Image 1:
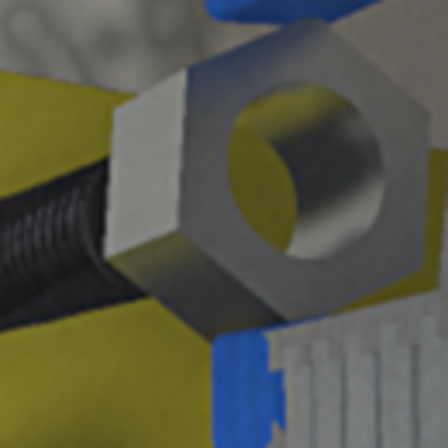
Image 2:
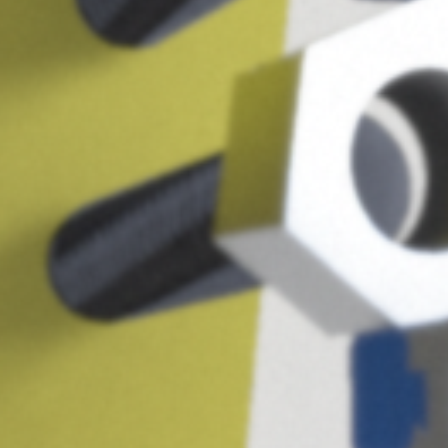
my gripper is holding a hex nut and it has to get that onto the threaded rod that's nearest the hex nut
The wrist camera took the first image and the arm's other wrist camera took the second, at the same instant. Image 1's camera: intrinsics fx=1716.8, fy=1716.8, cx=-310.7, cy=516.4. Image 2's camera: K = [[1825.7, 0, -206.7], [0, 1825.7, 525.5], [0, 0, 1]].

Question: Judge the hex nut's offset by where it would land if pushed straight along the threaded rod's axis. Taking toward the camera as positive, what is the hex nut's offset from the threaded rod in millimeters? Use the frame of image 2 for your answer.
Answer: 3.1 mm
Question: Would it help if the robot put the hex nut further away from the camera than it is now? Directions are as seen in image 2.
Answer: Yes
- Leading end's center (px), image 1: (224, 203)
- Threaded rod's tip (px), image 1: (152, 220)
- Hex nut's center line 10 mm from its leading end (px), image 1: (304, 170)
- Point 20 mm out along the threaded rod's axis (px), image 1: (308, 171)
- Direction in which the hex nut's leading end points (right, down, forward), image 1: [-0.25, 0.06, 0.97]
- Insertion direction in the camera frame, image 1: [-0.25, -0.01, 0.97]
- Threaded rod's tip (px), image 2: (345, 185)
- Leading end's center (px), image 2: (345, 178)
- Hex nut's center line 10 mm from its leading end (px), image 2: (429, 161)
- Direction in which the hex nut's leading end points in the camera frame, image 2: [-0.25, -0.07, 0.97]
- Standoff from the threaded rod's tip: 5.0 mm
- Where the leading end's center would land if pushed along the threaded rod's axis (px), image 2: (307, 191)
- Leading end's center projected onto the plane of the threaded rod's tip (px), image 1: (188, 215)
